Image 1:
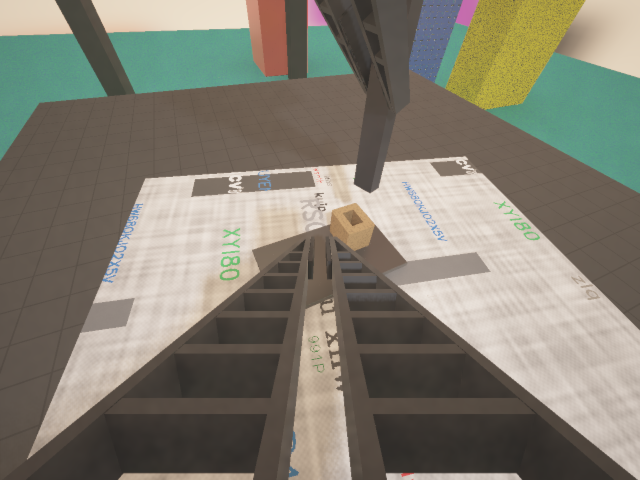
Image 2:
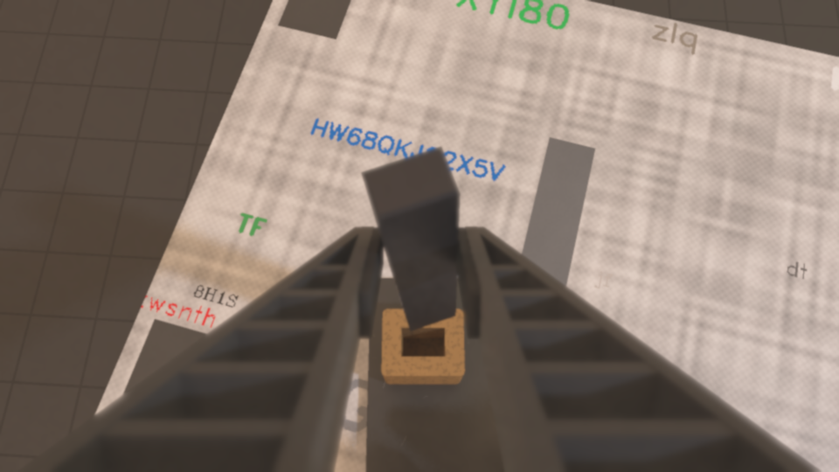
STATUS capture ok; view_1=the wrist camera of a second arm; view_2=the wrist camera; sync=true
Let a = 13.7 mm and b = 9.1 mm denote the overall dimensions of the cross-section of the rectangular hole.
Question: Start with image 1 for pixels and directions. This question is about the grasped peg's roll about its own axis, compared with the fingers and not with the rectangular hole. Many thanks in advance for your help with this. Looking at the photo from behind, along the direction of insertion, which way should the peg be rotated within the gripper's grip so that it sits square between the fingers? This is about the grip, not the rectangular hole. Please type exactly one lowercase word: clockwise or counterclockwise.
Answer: clockwise
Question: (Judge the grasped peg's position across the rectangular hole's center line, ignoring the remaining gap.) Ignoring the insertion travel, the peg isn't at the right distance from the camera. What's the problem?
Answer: It's too far from the camera.
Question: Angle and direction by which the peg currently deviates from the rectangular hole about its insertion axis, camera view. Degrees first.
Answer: 18.7° counterclockwise
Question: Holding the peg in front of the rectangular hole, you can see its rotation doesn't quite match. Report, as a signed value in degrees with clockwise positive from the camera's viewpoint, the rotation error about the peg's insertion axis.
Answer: -18.7 degrees
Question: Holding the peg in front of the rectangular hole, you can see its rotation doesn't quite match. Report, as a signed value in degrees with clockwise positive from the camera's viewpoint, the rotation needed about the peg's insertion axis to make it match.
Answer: +18.7 degrees
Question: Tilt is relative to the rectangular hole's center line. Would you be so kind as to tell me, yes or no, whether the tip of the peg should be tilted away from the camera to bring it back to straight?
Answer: Yes
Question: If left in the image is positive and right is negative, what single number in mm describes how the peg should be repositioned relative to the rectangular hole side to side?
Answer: +4 mm
